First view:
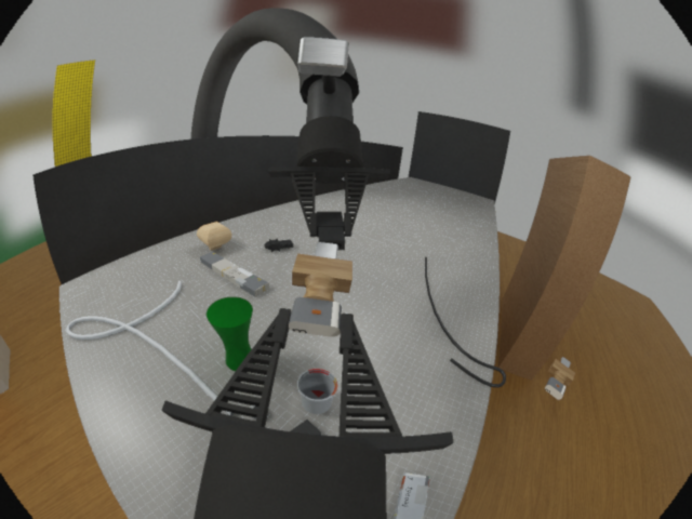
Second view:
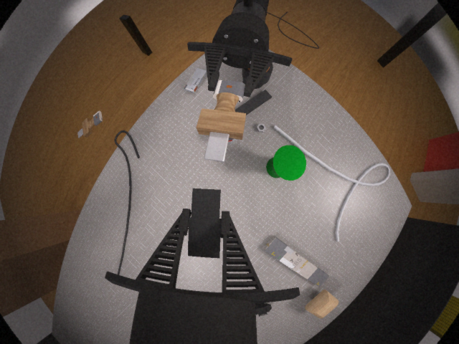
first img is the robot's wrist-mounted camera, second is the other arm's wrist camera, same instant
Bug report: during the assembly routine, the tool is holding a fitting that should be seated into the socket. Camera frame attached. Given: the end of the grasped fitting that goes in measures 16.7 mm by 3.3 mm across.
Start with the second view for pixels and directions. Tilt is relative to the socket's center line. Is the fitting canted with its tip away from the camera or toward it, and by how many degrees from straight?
Tip toward the camera, 2°
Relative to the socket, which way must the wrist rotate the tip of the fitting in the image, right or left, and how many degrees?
Right, 8 degrees
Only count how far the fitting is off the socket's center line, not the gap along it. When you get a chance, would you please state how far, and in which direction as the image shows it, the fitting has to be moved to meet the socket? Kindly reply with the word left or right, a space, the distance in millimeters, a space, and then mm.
left 4.1 mm
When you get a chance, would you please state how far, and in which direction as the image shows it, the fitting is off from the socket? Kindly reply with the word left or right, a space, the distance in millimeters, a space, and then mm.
right 4.1 mm
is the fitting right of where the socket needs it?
yes
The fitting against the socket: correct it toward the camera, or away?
away
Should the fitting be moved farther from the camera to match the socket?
Yes
